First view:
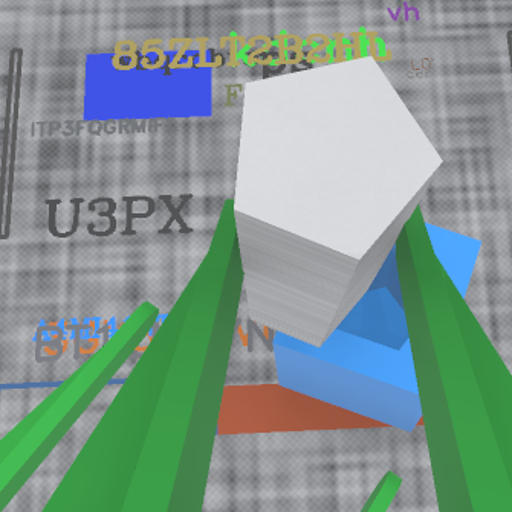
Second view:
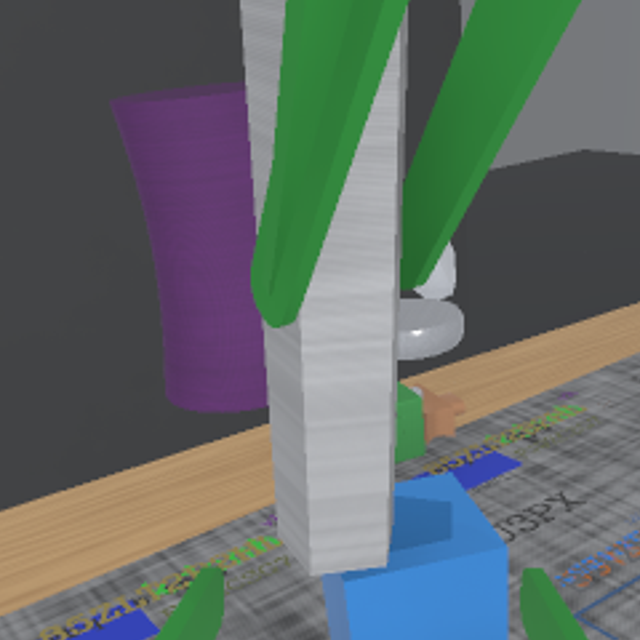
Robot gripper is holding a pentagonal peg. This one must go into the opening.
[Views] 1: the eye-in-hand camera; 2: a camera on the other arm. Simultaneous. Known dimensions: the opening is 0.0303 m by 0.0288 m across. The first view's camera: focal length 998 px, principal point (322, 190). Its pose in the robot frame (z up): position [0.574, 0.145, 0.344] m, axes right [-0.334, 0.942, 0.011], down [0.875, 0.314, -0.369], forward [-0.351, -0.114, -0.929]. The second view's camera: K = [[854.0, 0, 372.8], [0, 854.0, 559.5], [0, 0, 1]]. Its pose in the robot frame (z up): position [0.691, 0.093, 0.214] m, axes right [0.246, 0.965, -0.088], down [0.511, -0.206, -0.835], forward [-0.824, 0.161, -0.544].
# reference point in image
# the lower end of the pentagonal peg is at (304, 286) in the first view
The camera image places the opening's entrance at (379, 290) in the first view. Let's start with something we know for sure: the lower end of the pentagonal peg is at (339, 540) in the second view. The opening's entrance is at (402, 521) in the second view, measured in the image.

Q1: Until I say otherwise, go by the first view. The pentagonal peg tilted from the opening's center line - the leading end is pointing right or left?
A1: left
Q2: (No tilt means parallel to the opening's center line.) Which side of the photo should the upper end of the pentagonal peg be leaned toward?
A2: The left.
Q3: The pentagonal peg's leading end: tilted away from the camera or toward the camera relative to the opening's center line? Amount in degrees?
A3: away, 6°
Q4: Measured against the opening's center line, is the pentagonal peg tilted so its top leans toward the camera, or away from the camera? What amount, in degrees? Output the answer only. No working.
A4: toward, 6°
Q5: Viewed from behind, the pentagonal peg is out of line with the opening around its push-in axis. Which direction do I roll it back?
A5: Counterclockwise
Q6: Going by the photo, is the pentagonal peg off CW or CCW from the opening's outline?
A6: It's off 2° CW.
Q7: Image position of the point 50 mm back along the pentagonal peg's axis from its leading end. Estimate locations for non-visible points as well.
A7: (312, 246)
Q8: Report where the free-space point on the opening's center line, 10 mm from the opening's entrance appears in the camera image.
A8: (382, 279)
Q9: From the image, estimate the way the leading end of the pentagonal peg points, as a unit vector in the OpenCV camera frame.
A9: [-0.05, 0.26, 0.97]
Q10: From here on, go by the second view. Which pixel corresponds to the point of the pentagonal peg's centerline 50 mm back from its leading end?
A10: (336, 352)
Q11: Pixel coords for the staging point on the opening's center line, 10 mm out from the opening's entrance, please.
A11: (399, 488)
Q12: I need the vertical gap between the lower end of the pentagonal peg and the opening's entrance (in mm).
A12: 2.1 mm
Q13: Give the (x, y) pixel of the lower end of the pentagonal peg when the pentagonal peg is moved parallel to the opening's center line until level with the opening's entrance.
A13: (340, 547)
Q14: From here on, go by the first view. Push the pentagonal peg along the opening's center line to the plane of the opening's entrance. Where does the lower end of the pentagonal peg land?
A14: (304, 288)
